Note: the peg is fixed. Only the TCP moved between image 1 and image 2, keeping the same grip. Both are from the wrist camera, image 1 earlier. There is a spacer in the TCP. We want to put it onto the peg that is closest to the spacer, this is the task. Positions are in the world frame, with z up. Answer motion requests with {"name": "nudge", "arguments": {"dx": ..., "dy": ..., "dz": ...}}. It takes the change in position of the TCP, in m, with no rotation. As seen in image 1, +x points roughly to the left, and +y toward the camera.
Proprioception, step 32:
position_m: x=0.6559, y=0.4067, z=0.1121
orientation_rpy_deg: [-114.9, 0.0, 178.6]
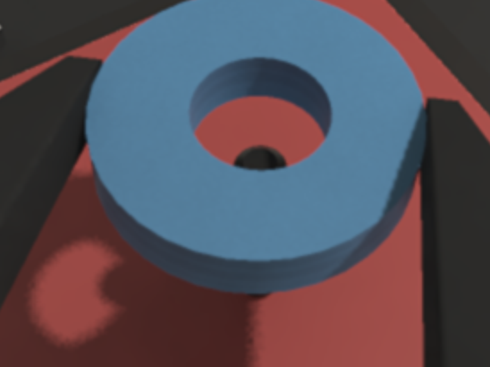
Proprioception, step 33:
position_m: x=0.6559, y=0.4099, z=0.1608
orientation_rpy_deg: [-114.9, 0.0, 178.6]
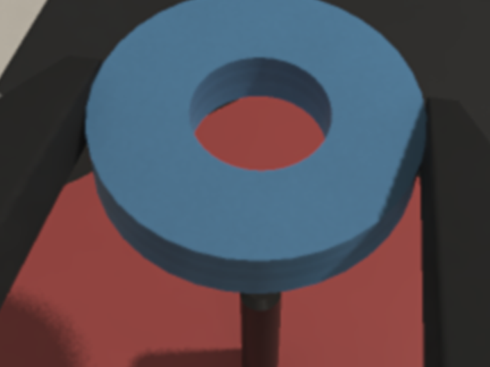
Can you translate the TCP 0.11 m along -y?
{"name": "nudge", "arguments": {"dx": 0.0000, "dy": -0.1100, "dz": 0.0000}}
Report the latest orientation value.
[-114.9, 0.0, 178.6]
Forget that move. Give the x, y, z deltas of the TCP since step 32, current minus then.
x=0.0000, y=0.0032, z=0.0487
